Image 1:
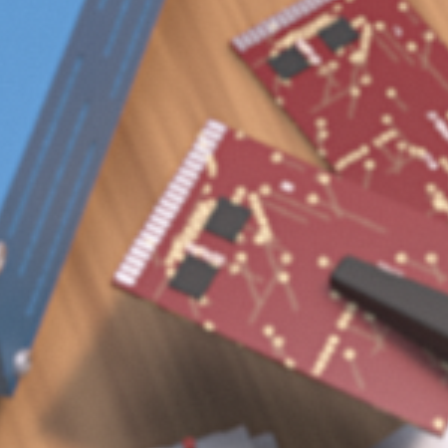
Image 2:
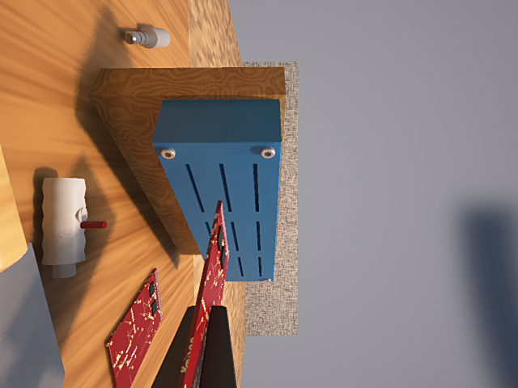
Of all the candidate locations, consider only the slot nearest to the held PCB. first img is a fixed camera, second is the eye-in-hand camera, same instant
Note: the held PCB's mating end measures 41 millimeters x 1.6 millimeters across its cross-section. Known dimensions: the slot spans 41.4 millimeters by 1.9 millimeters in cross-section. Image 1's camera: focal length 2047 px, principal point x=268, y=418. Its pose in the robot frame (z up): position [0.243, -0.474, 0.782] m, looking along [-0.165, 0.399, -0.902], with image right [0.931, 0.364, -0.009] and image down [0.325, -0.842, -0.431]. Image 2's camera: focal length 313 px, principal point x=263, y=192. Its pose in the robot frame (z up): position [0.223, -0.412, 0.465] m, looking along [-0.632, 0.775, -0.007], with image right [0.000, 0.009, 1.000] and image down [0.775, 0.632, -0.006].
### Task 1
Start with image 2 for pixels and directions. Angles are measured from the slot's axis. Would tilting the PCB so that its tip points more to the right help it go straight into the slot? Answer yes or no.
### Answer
no
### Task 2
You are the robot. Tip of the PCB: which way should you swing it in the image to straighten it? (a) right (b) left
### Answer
b
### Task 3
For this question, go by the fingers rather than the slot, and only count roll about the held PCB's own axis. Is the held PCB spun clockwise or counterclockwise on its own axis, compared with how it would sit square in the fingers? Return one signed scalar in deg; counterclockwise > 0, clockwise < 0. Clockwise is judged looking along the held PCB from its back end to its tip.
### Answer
0
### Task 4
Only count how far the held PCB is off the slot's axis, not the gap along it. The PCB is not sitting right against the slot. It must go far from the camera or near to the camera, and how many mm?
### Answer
Near to the camera, by 2.3 mm.
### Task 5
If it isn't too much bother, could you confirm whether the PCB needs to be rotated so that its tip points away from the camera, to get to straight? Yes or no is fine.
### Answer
No
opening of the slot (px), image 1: x=54, y=186
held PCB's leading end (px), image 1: x=160, y=200
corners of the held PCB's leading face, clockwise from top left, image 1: x=208, y=118, x=208, y=123, x=110, y=284, x=110, y=280
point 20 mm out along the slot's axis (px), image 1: x=153, y=210
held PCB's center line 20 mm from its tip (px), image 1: x=253, y=242
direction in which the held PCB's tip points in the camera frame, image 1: [-0.90, -0.42, 0.15]
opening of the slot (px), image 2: x=225, y=190
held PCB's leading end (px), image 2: x=224, y=230
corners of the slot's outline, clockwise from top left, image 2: x=218, y=163, x=223, y=163, x=231, y=211, x=228, y=211
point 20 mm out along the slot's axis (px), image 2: x=223, y=226
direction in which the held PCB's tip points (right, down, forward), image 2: [0.06, -0.72, 0.69]
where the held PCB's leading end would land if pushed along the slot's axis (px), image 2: x=227, y=193
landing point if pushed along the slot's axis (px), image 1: x=58, y=175
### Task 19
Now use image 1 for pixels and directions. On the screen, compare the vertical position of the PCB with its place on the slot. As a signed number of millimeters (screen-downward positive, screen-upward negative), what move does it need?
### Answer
+2.2 mm
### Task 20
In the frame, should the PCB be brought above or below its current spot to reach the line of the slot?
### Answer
Below
